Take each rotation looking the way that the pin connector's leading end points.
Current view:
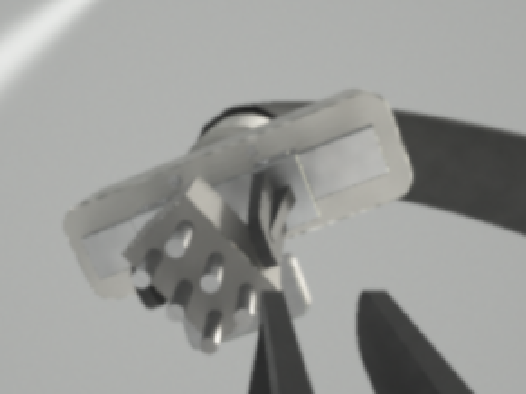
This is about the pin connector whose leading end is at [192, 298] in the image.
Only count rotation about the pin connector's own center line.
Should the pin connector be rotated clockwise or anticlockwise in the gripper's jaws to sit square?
Anticlockwise
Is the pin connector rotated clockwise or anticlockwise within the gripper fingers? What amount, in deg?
21° clockwise
